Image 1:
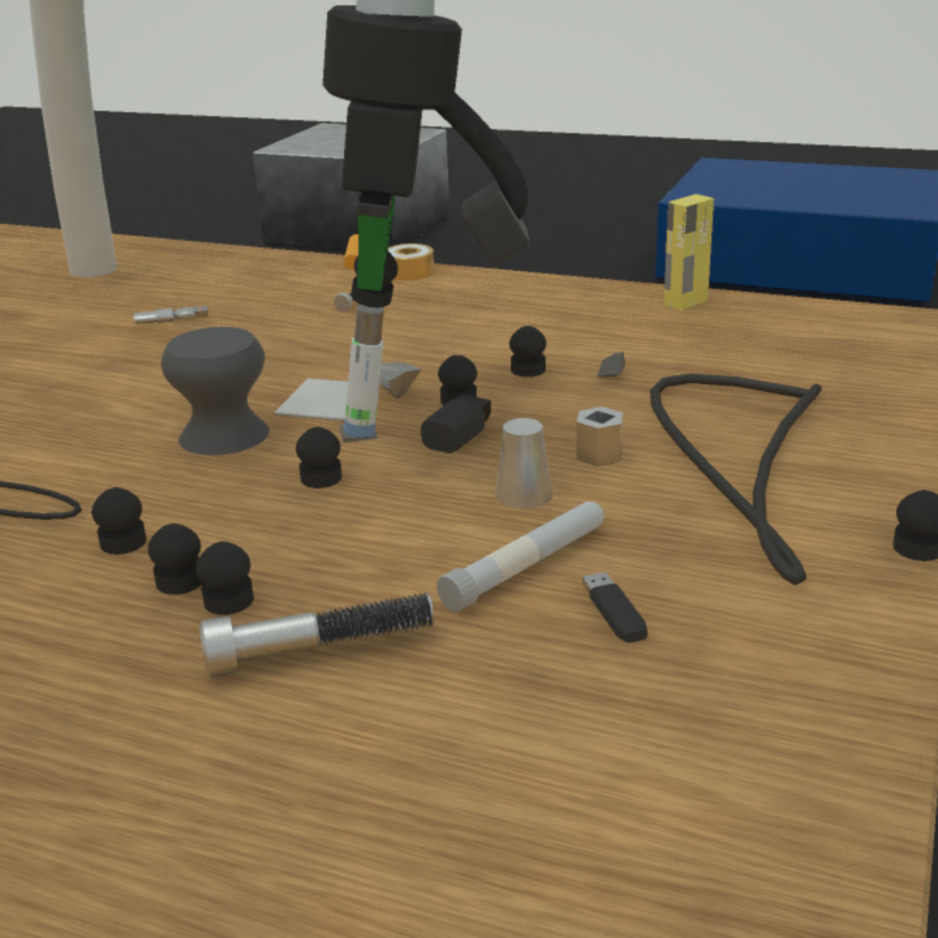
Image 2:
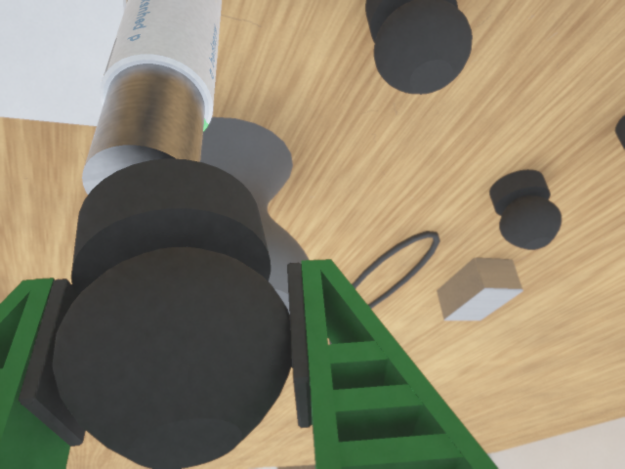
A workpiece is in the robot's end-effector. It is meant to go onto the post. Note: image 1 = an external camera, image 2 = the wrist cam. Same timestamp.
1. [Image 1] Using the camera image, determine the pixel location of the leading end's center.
(371,298)
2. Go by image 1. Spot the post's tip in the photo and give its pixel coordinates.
(370,308)
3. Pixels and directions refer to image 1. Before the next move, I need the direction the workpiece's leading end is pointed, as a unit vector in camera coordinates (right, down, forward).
[-0.19, 0.81, 0.56]
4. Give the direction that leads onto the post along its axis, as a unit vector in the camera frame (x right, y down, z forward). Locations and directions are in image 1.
[-0.12, 0.89, 0.43]
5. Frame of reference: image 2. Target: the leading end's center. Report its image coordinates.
(173,228)
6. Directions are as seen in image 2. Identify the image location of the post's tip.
(141,187)
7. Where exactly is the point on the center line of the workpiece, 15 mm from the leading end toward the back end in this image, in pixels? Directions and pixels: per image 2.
(178,318)
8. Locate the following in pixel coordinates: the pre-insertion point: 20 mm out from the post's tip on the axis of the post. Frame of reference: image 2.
(118,306)
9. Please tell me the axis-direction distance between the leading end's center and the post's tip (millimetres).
8.2
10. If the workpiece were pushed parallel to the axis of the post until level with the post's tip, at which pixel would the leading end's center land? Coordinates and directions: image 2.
(178,185)
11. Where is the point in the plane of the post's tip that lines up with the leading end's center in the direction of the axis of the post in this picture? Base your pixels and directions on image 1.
(369,311)
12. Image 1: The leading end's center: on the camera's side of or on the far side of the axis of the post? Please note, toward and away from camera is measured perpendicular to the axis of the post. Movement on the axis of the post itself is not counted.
camera's side
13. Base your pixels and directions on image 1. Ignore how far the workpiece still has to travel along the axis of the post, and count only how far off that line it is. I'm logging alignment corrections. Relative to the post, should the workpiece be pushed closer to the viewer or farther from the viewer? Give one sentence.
It should be pushed farther from the viewer.
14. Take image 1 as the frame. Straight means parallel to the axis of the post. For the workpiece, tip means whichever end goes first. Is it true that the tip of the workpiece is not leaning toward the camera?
Yes
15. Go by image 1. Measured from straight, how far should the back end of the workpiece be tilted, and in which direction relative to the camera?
9°, away from the camera
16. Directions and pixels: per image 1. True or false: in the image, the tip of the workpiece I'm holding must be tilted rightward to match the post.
True
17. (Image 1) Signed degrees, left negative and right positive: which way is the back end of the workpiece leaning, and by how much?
+4°
